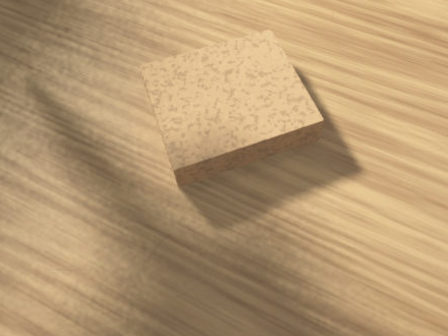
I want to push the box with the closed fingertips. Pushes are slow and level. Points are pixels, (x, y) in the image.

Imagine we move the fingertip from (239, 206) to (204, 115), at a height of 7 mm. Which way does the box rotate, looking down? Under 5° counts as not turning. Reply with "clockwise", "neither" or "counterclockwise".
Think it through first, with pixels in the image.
In the image, it goes mostly up.
The center of mass is at (228, 102).
The push's line passes left of the center of mass.
Pushing up, left of the center of mass, turns it clockwise.
Answer: clockwise
